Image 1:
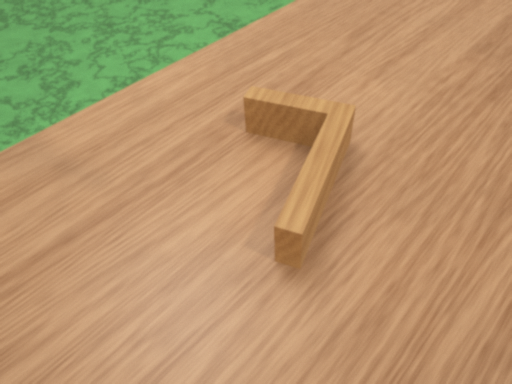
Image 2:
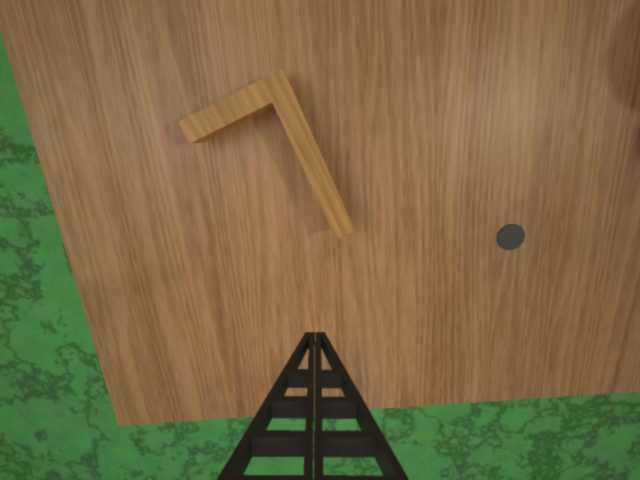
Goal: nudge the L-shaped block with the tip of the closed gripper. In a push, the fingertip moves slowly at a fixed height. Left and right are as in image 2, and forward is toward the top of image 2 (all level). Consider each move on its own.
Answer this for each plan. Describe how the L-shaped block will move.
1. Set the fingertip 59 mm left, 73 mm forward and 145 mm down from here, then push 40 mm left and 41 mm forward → It slides, and turns clockwise by about 25° (seen from above).
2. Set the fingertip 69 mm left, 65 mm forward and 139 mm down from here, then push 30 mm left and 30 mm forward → It slides, and turns clockwise by about 10° (seen from above).
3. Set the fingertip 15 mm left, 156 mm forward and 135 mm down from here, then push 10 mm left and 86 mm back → It slides, and turns counterclockwise by about 5° (seen from above).
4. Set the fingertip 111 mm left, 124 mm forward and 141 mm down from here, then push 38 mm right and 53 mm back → It slides, and turns counterclockwise by about 20° (seen from above).
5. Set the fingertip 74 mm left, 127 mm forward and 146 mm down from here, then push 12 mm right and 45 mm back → It slides, and turns counterclockwise by about 15° (seen from above).
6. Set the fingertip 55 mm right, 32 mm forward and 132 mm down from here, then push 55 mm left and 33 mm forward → It slides, and turns clockwise by about 10° (seen from above).
